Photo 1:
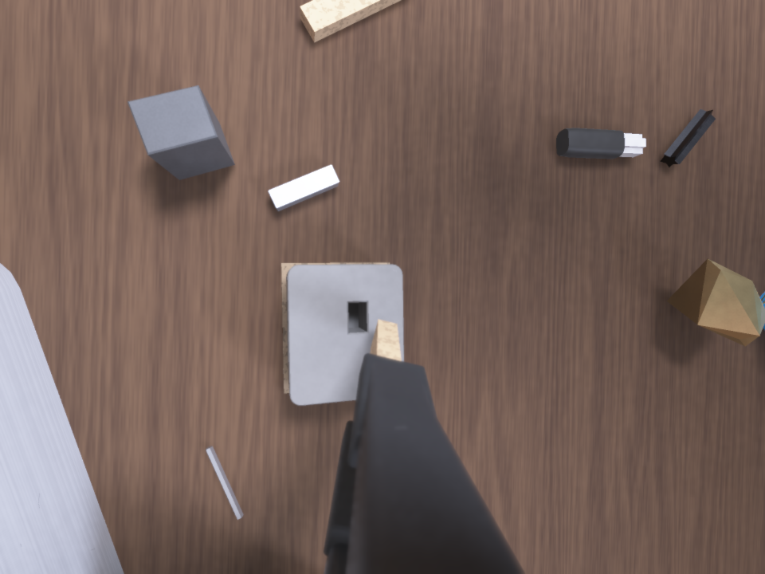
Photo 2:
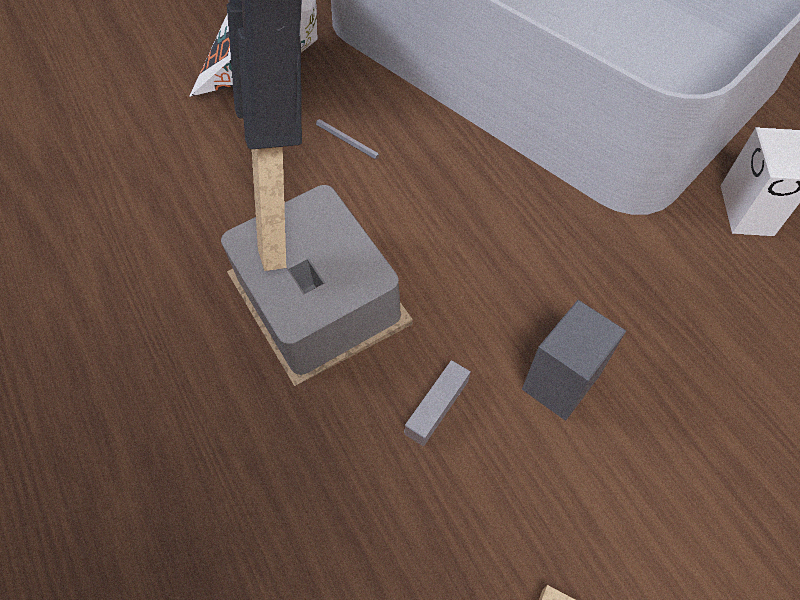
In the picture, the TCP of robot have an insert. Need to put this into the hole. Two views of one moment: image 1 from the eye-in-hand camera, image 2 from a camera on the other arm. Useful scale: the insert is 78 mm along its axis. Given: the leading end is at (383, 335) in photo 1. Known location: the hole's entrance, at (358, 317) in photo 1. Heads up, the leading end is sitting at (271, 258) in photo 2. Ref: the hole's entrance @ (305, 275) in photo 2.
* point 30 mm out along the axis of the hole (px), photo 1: (374, 324)
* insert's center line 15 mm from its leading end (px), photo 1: (383, 349)
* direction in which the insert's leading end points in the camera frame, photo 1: [0.00, -0.23, 0.97]
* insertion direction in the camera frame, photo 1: [-0.27, -0.01, 0.96]
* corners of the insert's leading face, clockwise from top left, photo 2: (257, 249), (279, 246), (286, 267), (264, 270)
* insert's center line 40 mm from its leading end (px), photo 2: (267, 168)
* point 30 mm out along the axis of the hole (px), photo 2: (293, 231)
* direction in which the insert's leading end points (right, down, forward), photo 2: [-0.08, 0.76, 0.64]
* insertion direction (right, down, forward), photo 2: [0.04, 0.51, 0.86]
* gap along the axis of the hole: 10.1 mm
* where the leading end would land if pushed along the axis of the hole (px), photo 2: (276, 272)
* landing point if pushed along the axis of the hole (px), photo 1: (377, 332)

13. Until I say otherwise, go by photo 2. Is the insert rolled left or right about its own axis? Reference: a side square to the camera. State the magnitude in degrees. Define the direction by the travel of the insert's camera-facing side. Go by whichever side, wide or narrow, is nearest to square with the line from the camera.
right, 9°

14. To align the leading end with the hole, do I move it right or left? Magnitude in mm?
right, 10.6 mm

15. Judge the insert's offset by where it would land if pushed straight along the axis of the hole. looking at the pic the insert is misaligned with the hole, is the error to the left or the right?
to the left

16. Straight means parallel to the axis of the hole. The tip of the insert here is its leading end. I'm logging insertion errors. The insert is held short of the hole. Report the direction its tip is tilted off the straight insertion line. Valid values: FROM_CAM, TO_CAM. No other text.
TO_CAM

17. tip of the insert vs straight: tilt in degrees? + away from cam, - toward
-16°

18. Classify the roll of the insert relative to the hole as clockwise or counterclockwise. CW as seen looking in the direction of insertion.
clockwise

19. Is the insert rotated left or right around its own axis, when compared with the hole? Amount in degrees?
left, 13°

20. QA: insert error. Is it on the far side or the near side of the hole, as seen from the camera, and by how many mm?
Far side, 5.2 mm

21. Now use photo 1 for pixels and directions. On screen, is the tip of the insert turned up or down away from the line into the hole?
up

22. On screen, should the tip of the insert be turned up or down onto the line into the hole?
down

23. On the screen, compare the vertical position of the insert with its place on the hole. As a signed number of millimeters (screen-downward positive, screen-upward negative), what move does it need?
-7.3 mm

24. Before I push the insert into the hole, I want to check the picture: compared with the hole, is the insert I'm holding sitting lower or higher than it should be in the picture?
lower
